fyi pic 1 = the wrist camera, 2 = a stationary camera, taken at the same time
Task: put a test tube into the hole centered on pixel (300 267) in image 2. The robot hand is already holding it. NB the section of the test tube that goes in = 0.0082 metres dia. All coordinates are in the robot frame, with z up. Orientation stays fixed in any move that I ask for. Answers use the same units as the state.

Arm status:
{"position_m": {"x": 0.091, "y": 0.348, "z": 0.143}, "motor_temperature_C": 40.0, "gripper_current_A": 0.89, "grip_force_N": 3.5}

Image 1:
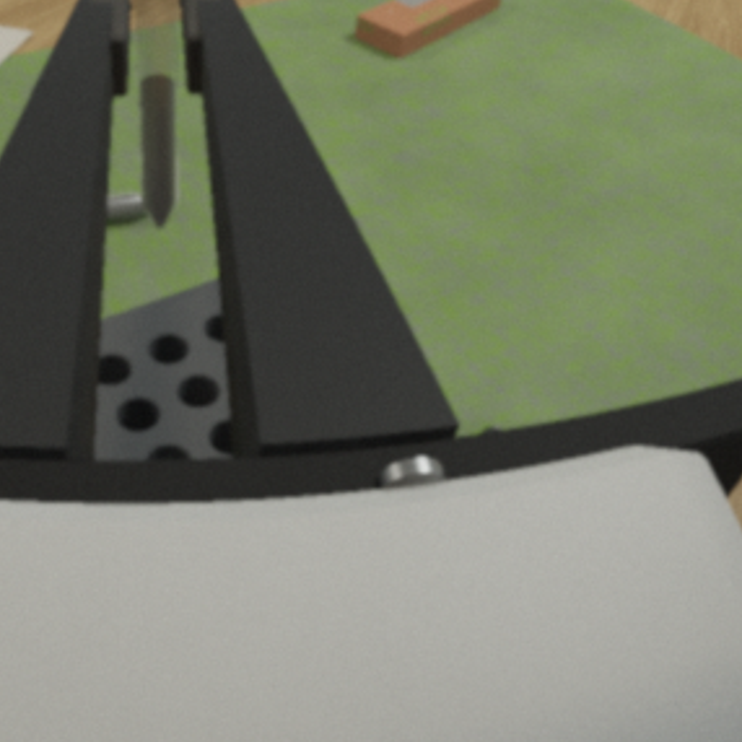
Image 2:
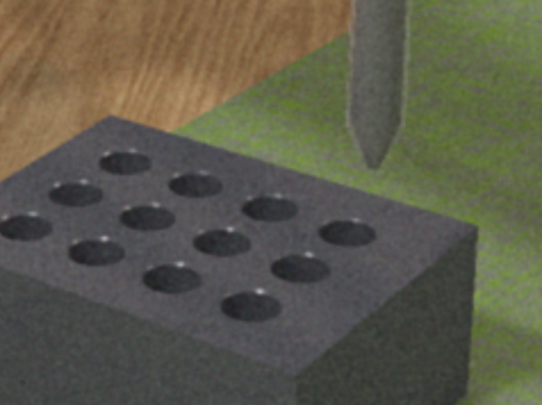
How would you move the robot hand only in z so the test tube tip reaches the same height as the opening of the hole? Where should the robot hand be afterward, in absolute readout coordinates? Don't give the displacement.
{"x": 0.091, "y": 0.348, "z": 0.120}
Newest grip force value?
3.5 N
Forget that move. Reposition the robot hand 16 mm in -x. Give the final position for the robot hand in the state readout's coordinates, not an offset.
{"x": 0.075, "y": 0.348, "z": 0.143}
